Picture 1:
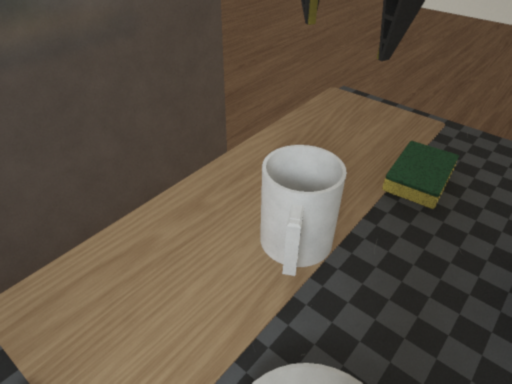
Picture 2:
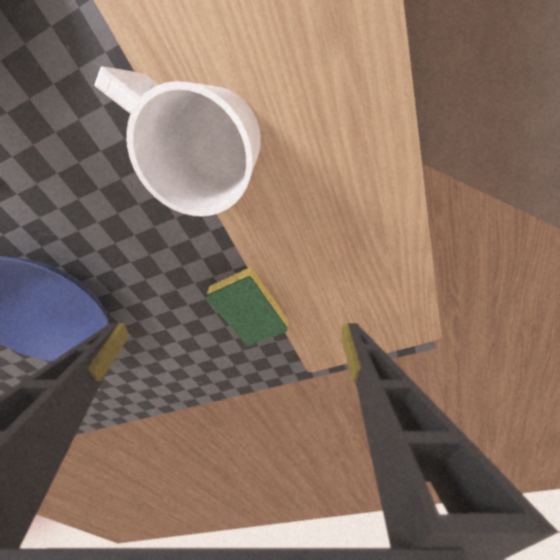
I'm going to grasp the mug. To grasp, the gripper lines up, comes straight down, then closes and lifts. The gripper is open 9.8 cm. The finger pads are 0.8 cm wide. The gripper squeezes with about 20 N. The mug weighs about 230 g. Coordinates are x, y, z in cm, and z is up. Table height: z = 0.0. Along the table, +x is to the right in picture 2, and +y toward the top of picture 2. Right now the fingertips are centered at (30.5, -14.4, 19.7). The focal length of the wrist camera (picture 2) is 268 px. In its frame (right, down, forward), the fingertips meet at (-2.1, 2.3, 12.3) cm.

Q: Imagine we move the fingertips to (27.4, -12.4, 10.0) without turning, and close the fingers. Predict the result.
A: The fingers miss it, and close on air.
